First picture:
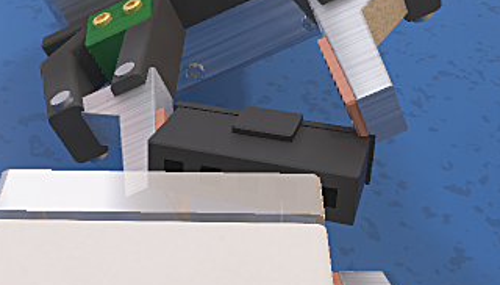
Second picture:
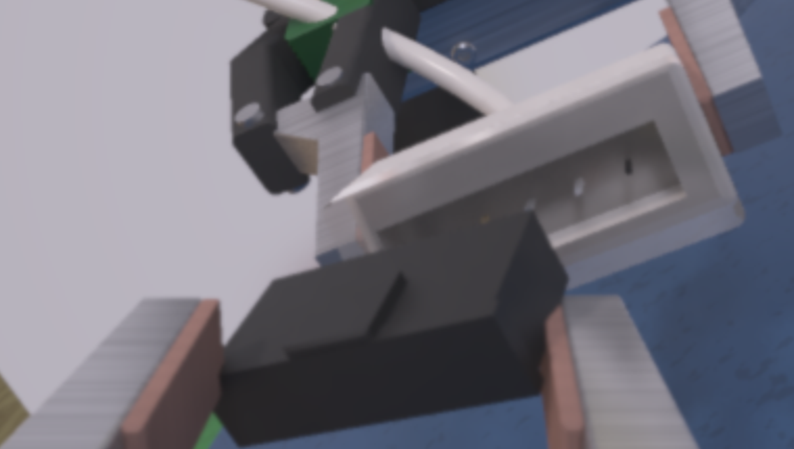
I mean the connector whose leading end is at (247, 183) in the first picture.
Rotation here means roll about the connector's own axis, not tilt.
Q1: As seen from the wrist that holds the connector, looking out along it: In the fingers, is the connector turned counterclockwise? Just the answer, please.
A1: yes
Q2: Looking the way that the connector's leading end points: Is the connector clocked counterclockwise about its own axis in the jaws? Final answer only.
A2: yes
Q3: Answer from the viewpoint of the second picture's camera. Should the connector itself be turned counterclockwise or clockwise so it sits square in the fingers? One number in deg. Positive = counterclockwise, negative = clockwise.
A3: -28
